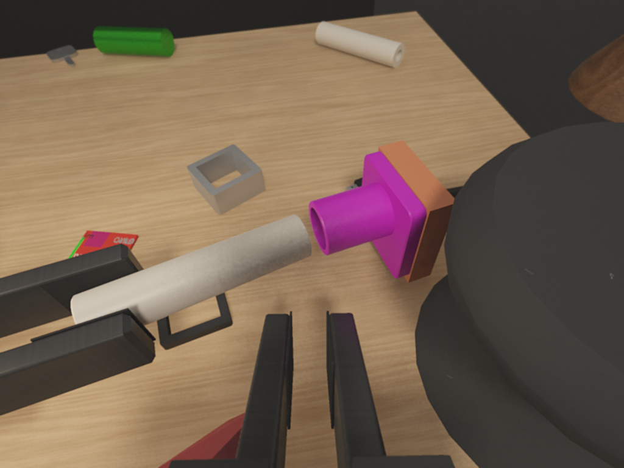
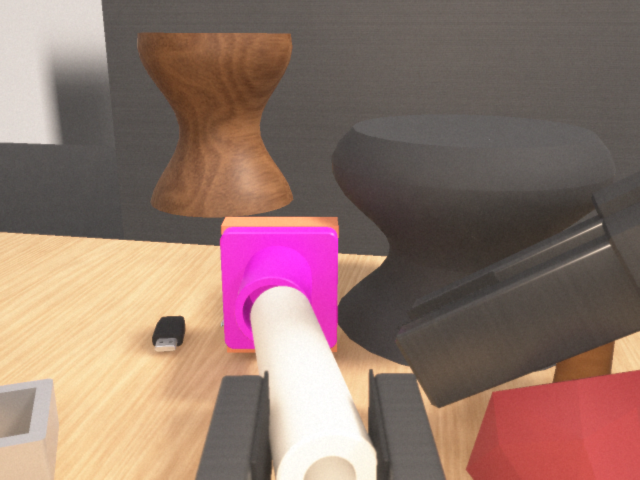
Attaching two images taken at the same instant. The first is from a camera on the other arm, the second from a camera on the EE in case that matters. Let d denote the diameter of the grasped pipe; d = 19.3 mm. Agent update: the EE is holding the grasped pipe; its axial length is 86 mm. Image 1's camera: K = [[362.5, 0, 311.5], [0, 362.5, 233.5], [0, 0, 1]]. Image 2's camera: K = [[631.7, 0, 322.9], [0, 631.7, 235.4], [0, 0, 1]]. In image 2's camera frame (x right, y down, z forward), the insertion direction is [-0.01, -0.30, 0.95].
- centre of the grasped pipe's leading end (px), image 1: (300, 235)
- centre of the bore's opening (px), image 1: (317, 228)
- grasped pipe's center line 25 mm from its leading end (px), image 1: (246, 257)
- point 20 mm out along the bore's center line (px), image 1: (275, 242)
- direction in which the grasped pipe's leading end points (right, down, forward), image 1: [0.88, -0.35, 0.33]
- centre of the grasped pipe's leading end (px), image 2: (281, 316)
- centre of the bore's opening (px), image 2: (272, 312)
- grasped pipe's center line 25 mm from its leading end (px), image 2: (290, 347)
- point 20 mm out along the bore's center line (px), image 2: (268, 341)
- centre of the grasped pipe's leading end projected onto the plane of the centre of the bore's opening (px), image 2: (283, 304)
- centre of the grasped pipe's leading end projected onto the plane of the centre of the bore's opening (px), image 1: (320, 229)
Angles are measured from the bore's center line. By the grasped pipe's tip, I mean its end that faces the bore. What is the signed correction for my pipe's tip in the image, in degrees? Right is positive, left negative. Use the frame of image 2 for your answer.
8.0°
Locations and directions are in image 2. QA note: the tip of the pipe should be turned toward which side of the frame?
Right
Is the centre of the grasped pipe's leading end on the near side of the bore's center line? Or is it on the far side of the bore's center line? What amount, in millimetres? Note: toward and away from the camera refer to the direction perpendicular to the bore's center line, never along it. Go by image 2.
3.5 mm to the near side
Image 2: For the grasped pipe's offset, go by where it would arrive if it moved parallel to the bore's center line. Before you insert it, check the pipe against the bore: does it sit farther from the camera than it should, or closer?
Closer
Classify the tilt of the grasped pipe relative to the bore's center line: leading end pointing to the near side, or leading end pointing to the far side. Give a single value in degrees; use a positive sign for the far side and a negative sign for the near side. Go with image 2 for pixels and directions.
5.7
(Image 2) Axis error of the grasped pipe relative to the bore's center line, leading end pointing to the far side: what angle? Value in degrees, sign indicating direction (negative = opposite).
5.7
